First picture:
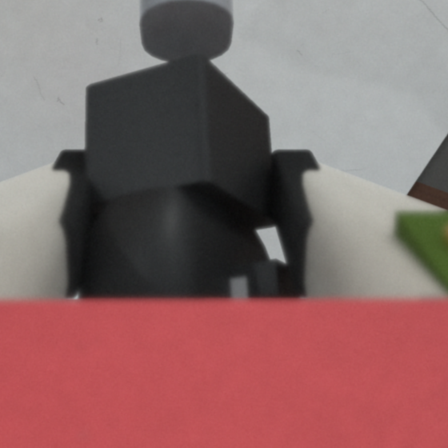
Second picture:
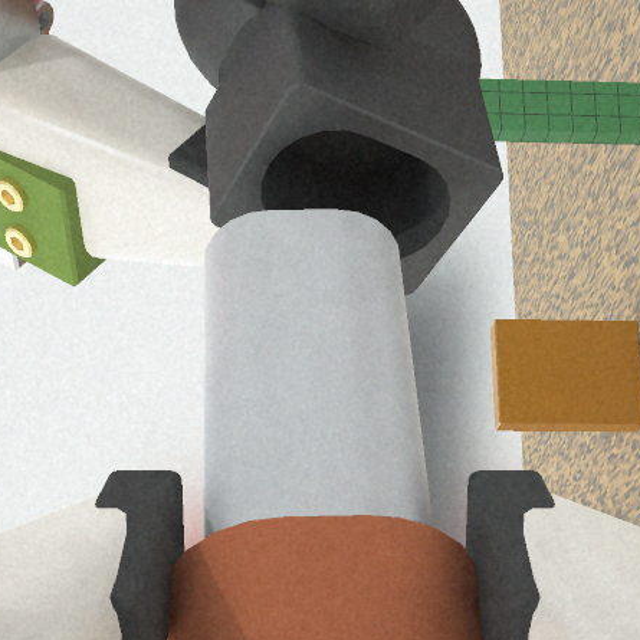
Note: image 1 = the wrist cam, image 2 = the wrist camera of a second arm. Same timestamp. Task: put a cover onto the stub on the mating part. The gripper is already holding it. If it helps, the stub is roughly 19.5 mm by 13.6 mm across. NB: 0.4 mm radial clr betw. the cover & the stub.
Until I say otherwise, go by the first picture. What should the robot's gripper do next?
Turn the cover 28° clockwise, as seen from its tail end. Shift the cover 1 mm right and 6 mm to the near side. Then push it straight on.
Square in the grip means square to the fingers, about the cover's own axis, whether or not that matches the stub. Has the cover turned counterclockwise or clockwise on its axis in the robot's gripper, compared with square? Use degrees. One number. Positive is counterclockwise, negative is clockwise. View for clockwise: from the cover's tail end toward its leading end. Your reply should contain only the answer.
28
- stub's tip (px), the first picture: (186, 33)
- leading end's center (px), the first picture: (182, 102)
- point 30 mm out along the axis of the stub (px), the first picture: (190, 231)
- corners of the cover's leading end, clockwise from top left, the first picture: (81, 85), (201, 51), (271, 117), (167, 141)
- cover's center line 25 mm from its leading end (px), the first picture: (188, 264)
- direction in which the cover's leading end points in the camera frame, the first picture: [-0.04, -0.93, 0.36]
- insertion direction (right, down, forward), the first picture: [-0.02, -0.94, 0.33]
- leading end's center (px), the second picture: (356, 199)
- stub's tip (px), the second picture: (302, 263)
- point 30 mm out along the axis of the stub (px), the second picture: (290, 79)
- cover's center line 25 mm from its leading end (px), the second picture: (334, 58)
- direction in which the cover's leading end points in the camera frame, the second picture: [0.09, 0.79, -0.61]
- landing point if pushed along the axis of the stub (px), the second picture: (362, 256)
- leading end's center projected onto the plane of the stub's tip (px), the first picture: (181, 52)
